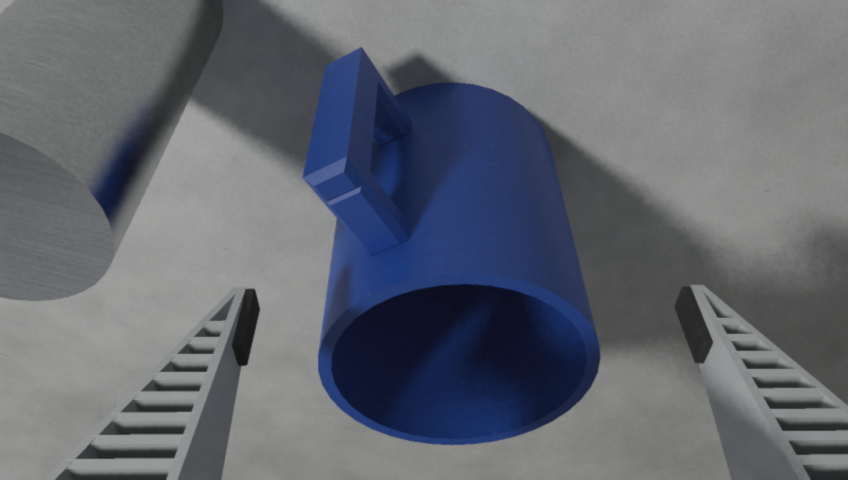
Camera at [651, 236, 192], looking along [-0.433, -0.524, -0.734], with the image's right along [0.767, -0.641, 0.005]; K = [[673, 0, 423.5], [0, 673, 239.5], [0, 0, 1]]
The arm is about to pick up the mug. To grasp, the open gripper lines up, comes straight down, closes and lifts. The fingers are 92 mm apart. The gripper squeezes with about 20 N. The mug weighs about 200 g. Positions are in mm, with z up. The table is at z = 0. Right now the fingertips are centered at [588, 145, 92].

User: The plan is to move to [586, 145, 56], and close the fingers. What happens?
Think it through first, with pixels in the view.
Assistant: Open fingertips: [277, 200] and [630, 198]
Their height above the table: 56 mm
Way in: clear.
The fingers overlap it by 29 mm from their tips.
Width at the pads: 35 mm
Once gripped, the pads press on it head-on.
Weight: about 200 g
Center of mass: [442, 232], 29 mm horizontally from the middle of where it's gripped
The pads can hold that.
Answer: It's held firmly, and lifts cleanly.
